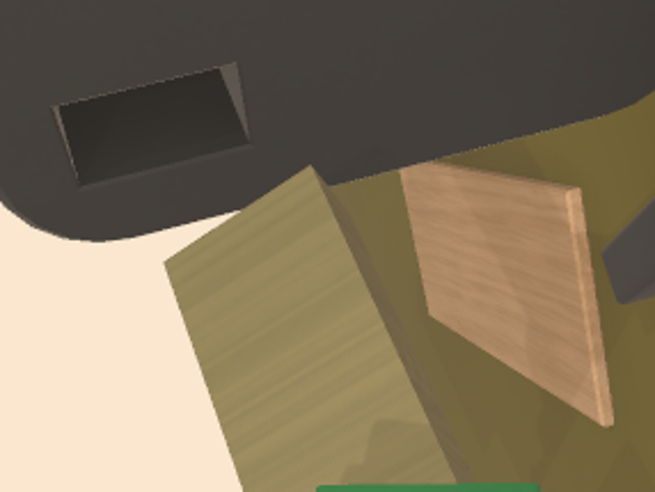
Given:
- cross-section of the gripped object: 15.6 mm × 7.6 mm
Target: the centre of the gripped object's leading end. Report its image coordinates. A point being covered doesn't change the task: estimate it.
[254, 229]

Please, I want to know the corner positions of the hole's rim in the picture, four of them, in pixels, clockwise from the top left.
[53, 109], [237, 65], [251, 146], [80, 188]

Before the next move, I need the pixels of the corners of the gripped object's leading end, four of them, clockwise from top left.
[175, 253], [303, 169], [332, 205], [209, 284]

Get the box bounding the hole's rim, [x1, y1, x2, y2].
[53, 65, 251, 188]

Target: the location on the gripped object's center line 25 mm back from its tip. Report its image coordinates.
[345, 452]

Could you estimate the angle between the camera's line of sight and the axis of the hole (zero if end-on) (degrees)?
38.6 degrees

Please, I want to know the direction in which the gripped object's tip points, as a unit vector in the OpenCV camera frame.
[-0.34, -0.82, 0.46]

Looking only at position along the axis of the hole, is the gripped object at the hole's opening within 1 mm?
no

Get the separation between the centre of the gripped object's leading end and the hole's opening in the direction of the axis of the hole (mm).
16.4 mm

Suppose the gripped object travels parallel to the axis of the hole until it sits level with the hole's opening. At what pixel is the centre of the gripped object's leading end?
[210, 115]

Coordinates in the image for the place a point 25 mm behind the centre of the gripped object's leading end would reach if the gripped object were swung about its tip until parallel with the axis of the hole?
[338, 445]

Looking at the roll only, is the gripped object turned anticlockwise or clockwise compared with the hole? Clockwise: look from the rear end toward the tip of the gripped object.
anticlockwise

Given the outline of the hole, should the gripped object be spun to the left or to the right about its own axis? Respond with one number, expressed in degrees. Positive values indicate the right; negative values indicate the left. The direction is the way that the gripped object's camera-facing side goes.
+24.7

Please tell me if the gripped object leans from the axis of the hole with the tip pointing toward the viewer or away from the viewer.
toward

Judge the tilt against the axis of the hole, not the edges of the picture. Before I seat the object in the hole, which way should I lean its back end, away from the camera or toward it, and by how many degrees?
Toward the camera, by 3.0 degrees.

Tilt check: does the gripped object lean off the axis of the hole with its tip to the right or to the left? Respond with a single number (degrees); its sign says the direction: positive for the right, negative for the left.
-0.9

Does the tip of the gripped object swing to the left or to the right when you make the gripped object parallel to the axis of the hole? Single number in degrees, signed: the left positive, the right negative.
-0.9
